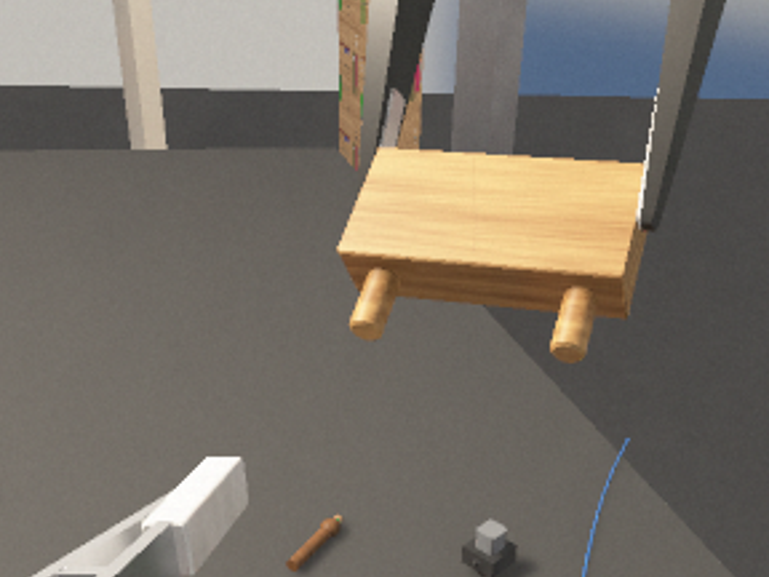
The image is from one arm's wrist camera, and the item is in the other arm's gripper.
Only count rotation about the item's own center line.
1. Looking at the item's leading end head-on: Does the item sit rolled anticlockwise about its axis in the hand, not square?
No

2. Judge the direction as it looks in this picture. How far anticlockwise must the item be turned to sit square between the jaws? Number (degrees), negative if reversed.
6
